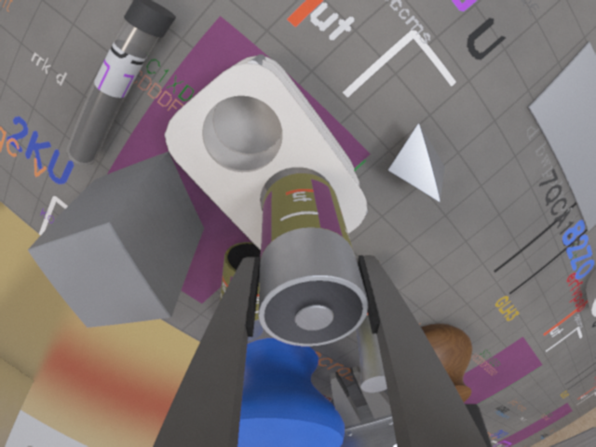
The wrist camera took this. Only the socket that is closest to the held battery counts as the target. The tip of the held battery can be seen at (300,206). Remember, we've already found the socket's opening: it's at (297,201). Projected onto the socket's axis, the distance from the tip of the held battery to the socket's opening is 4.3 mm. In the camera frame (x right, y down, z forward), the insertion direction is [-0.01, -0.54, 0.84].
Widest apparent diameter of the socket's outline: 75 px
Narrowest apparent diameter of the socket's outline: 65 px
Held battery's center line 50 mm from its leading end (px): (310,289)
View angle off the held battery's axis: 32°
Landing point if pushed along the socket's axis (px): (300,201)
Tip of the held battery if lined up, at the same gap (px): (297,206)
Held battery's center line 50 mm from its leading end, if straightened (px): (303,285)
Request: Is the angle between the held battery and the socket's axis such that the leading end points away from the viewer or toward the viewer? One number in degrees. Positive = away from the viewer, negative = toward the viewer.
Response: -2
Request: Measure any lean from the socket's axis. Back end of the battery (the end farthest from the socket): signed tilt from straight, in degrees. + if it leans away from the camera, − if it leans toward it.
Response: 2°
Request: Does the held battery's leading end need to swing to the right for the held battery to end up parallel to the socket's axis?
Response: Yes
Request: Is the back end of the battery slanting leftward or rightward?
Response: It slants rightward.
